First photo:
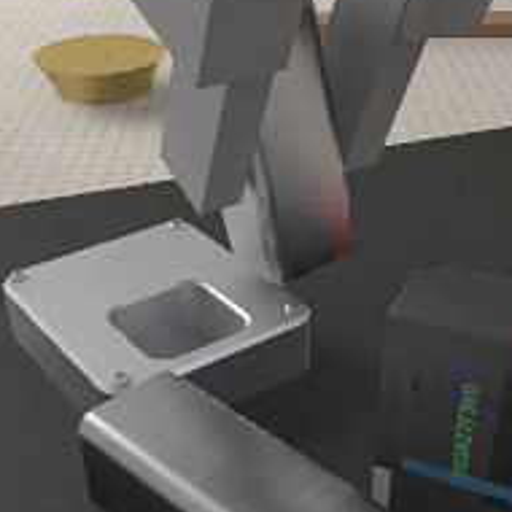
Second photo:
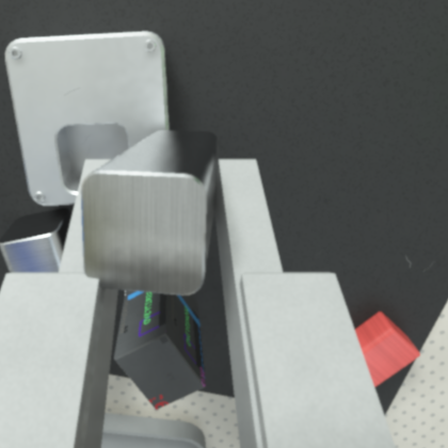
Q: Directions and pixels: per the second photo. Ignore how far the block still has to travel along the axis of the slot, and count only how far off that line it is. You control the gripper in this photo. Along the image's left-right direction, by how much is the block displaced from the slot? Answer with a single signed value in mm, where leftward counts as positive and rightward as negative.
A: -38.4 mm
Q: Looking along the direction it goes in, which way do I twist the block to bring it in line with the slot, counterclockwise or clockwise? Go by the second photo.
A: Twist it 3° counterclockwise.
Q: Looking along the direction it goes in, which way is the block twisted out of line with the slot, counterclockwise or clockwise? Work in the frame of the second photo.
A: It's twisted 3° clockwise out of line.
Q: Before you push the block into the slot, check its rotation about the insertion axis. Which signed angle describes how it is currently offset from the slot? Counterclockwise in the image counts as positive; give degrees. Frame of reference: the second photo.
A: -3°
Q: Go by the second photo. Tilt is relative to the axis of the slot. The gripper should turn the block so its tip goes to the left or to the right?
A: So the tip goes to the left.
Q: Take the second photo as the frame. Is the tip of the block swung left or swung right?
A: It's swung right.
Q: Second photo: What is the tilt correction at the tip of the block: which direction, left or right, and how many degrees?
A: Left, 10°
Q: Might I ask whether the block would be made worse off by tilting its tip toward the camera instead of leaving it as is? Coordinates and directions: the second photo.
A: No
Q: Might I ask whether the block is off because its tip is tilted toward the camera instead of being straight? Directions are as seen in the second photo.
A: No
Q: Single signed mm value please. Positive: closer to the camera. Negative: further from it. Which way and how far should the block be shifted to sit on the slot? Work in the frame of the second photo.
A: -10.1
